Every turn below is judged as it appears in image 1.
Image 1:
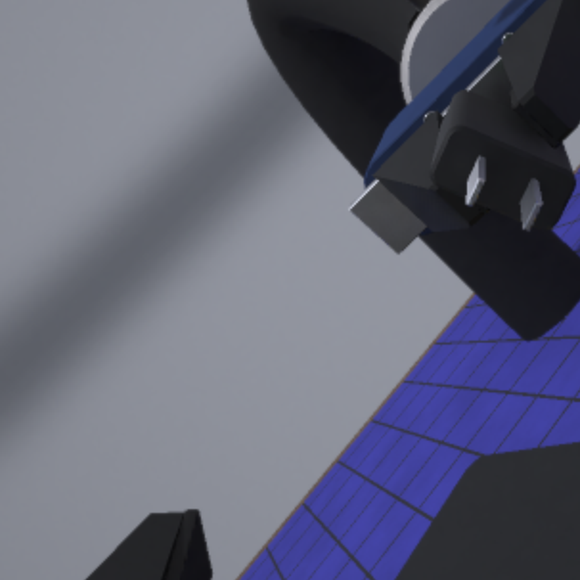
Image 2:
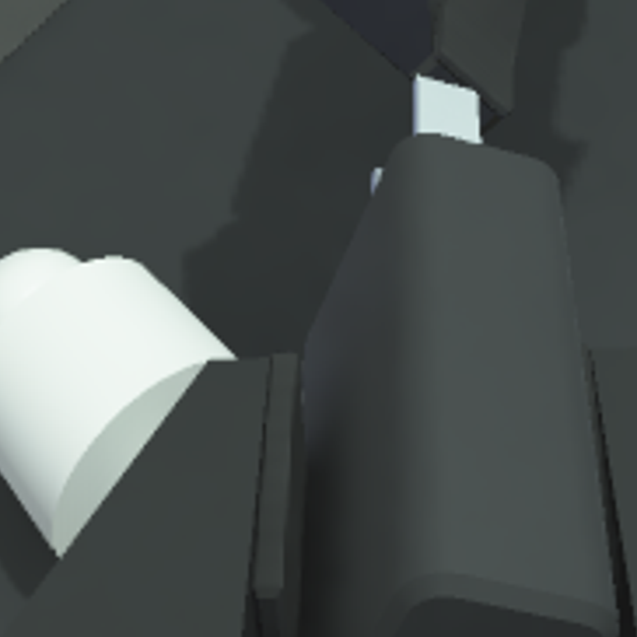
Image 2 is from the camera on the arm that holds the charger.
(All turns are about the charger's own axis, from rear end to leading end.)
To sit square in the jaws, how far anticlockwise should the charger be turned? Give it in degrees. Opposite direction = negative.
-21
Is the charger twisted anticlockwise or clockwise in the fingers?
Anticlockwise
